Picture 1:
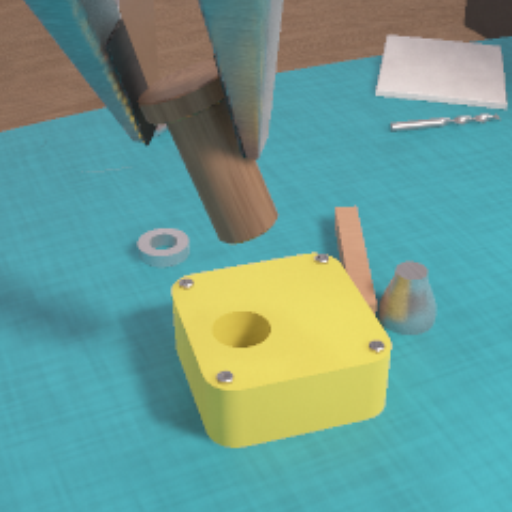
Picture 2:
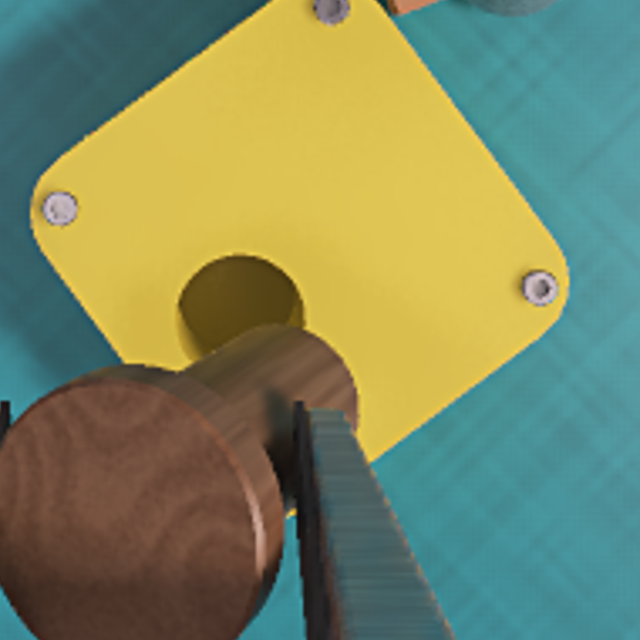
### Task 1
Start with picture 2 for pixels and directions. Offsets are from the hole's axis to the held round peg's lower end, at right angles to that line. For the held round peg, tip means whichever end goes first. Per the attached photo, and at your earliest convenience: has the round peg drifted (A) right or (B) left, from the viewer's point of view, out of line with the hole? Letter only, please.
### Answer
A

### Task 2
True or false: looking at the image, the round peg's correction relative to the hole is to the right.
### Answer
False

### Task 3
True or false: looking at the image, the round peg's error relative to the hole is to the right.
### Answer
True

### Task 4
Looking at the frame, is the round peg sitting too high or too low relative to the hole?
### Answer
Too low

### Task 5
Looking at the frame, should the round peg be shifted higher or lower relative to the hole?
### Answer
Higher

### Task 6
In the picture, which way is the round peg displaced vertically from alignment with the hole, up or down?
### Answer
Down

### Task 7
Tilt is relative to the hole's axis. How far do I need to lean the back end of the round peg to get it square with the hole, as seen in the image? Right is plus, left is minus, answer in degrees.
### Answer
21.5°
